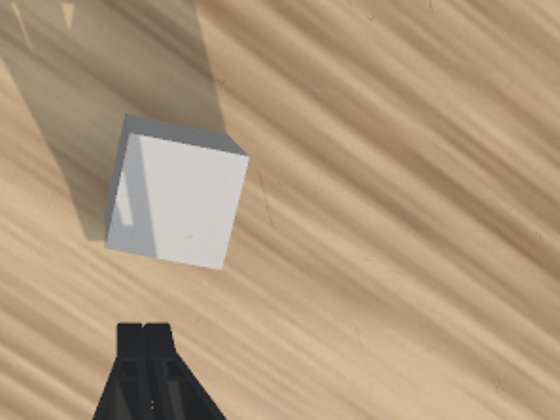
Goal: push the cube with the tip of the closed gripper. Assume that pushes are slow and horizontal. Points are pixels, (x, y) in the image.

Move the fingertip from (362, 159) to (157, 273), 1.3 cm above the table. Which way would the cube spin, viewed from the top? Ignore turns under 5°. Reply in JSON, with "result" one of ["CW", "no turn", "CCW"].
{"result": "CW"}
